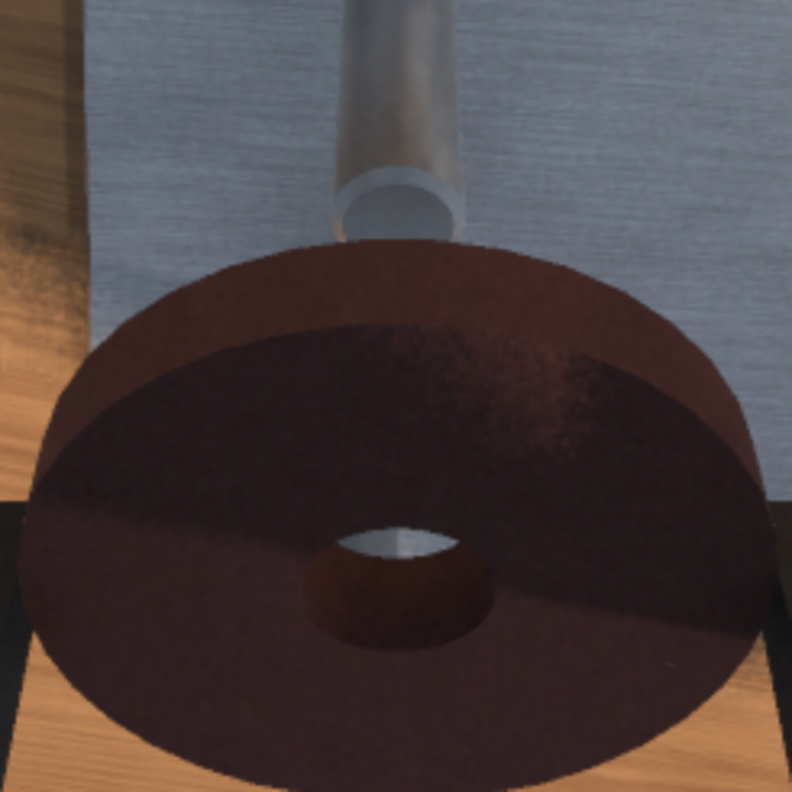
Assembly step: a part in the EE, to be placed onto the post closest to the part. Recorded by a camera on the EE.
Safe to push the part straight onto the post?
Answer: Yes. It's lined up and straight, so push it straight on.
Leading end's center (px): [397, 498]
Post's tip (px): [398, 226]
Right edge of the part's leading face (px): [752, 499]
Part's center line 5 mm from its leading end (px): [397, 579]
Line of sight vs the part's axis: 52°
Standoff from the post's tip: 21.7 mm
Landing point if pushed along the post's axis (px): [398, 226]
